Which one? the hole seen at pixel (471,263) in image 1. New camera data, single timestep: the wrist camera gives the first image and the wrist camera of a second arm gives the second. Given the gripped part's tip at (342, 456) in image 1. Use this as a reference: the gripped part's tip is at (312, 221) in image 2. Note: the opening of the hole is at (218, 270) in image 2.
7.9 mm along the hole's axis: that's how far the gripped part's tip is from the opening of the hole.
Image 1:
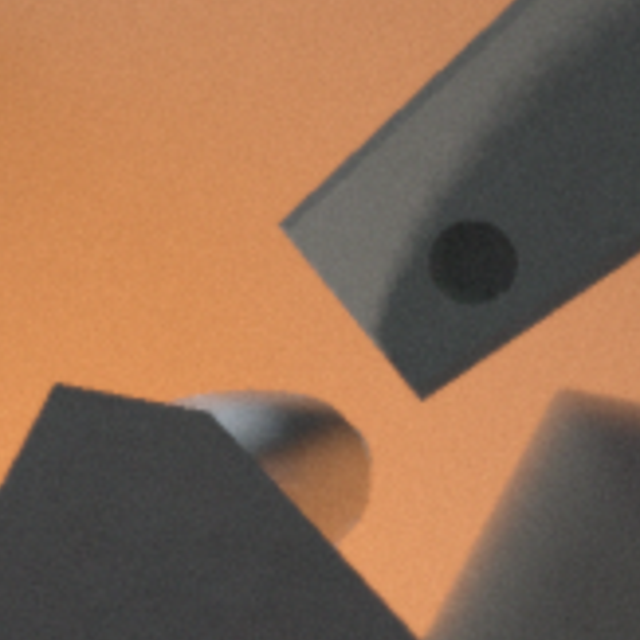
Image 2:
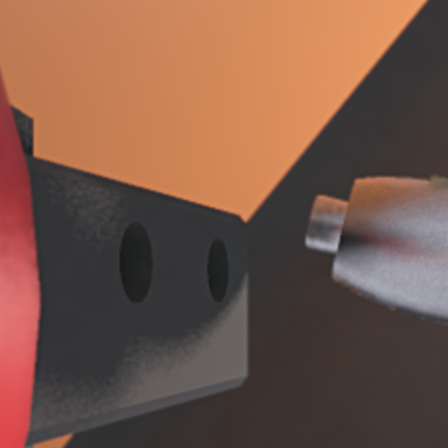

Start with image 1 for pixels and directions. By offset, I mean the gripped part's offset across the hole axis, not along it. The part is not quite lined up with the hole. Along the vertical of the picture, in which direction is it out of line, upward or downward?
Downward
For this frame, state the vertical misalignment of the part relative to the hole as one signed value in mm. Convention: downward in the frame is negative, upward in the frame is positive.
-20.9 mm
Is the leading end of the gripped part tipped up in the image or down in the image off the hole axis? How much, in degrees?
2 degrees down
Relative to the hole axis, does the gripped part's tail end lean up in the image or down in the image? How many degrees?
2 degrees up
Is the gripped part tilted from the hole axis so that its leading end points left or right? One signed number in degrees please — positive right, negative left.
16
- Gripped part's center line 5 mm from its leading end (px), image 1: (310, 467)
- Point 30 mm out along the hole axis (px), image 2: (443, 269)
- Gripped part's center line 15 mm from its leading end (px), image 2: (407, 244)
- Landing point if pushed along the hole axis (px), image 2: (261, 221)
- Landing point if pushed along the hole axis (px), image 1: (373, 430)
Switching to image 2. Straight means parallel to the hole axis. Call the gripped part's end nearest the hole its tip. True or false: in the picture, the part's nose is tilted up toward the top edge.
True
